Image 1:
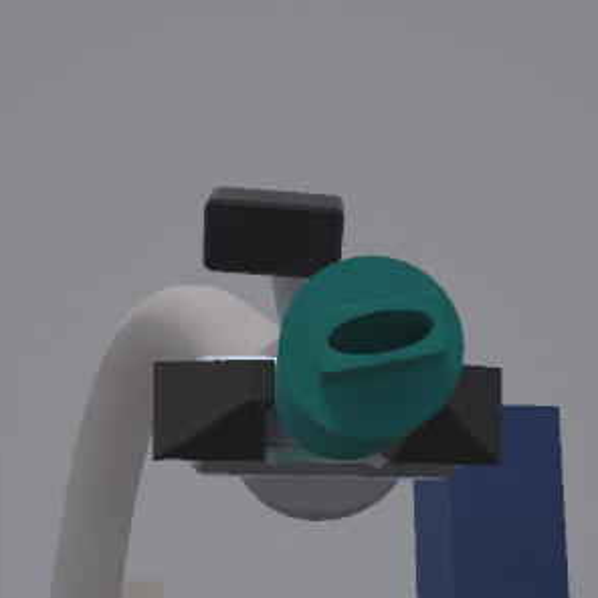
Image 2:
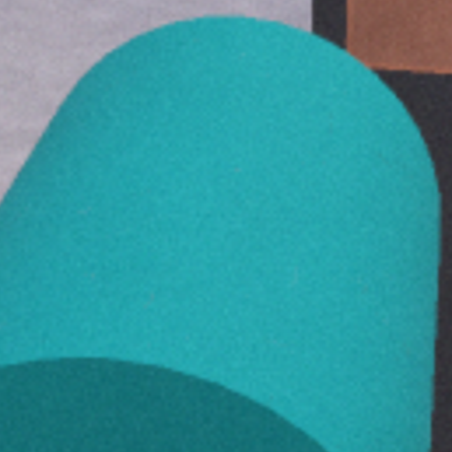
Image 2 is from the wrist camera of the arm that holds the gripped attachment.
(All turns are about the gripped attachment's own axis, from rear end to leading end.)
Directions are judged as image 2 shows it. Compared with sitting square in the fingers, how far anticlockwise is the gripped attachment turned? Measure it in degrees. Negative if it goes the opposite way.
-11
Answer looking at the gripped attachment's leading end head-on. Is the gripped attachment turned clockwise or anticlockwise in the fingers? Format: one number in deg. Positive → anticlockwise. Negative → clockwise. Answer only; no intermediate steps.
11
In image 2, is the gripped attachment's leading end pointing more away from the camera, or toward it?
away
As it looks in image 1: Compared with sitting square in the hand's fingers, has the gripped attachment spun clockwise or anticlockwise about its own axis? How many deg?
11° anticlockwise
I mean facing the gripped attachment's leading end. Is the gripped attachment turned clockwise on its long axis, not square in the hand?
no
